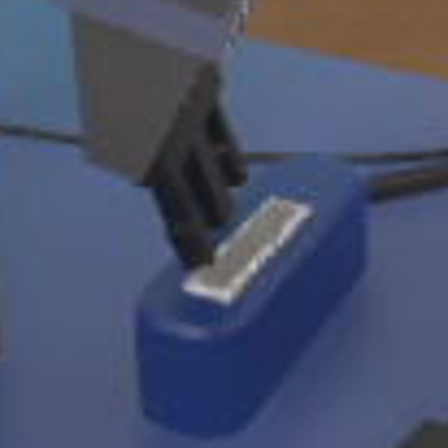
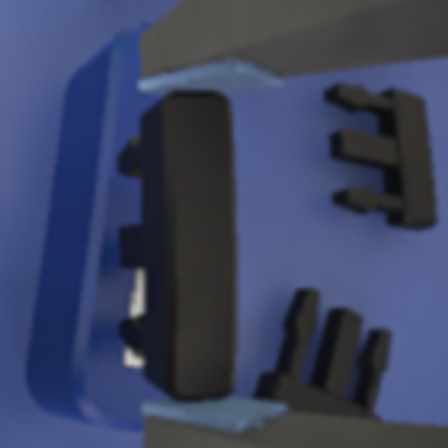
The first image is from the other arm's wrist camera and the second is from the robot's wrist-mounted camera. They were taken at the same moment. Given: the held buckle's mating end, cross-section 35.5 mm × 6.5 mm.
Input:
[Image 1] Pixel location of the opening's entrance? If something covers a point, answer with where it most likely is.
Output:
(250, 242)
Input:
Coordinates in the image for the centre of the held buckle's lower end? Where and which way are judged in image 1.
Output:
(217, 221)
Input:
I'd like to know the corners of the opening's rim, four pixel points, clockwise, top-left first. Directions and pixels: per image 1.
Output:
(272, 200), (301, 207), (225, 290), (193, 281)
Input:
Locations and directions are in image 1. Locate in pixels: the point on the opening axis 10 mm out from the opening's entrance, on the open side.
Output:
(249, 200)
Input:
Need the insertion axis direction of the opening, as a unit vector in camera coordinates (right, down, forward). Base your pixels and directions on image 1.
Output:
[0.04, 0.95, 0.32]
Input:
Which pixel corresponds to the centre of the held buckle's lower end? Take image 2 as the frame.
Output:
(136, 246)
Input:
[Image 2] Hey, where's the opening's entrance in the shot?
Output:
(166, 260)
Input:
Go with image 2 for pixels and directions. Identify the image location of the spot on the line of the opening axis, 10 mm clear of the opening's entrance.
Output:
(196, 253)
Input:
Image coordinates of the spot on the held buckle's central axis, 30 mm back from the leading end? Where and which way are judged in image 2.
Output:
(188, 246)
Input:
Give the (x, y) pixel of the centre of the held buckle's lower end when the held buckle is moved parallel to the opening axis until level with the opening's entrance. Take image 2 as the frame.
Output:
(128, 249)
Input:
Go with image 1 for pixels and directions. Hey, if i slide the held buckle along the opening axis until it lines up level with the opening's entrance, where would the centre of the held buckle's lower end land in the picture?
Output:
(218, 233)
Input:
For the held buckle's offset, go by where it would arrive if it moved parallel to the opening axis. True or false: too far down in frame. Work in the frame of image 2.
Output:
False
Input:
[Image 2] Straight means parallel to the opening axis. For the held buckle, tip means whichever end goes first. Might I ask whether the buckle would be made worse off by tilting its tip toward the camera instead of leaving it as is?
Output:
No
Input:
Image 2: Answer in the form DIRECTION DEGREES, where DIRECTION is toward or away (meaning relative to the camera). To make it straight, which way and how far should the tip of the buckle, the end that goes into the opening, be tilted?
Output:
toward 17
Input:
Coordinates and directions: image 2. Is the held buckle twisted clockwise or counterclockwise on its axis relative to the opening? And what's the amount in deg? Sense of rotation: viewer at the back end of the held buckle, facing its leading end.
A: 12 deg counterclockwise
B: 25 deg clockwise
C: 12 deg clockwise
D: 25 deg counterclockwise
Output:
A
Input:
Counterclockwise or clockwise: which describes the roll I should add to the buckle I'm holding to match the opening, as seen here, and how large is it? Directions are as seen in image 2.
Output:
Clockwise, 12°.
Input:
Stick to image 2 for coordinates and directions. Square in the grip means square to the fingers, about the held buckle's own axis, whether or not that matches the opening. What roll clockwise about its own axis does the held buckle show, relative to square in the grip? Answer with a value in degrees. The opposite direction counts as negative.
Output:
0
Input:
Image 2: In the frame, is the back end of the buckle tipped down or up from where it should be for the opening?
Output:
down
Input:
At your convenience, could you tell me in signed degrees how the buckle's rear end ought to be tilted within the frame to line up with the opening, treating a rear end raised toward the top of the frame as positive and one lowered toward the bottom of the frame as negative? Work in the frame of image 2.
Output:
+4°
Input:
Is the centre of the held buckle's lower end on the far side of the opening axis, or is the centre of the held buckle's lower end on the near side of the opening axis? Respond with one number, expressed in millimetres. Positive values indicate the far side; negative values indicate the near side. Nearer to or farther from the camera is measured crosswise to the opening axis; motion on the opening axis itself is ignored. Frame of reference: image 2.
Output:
-7.0
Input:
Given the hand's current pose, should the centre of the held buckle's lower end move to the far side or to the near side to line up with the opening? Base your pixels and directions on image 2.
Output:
Far side
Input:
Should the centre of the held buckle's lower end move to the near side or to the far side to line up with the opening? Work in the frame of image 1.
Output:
Near side
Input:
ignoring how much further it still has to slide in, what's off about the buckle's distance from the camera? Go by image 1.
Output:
it's too far
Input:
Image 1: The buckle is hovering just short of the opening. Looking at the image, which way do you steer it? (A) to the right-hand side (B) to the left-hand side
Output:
A
